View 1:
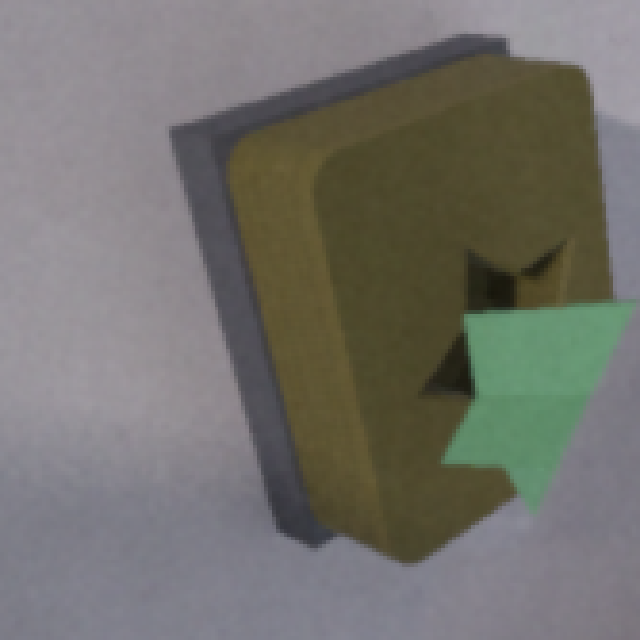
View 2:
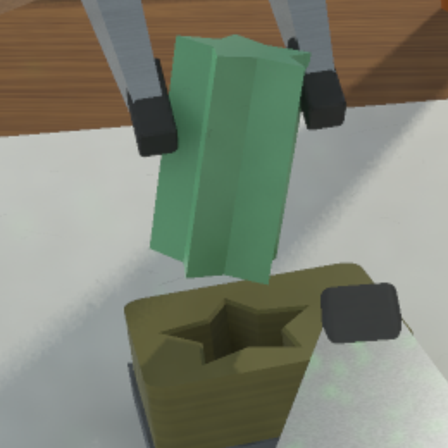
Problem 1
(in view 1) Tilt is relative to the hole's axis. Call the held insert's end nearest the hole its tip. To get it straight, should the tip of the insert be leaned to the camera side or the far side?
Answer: Lean it 9° to the camera side.

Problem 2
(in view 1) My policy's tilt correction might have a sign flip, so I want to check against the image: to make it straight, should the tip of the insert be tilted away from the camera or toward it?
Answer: The tip should be tilted toward the camera.

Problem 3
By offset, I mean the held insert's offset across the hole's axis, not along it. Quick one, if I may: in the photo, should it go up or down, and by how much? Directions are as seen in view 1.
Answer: Up, 8 mm

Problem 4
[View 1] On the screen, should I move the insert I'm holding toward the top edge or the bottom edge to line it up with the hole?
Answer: top

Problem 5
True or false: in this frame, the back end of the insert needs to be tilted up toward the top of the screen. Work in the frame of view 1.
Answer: False

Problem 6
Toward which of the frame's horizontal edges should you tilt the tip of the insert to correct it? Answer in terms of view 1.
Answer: Toward the top edge

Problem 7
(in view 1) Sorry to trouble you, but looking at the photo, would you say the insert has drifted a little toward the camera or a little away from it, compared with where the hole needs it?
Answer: toward

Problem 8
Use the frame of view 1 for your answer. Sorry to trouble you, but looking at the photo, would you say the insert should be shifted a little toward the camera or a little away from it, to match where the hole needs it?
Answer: away
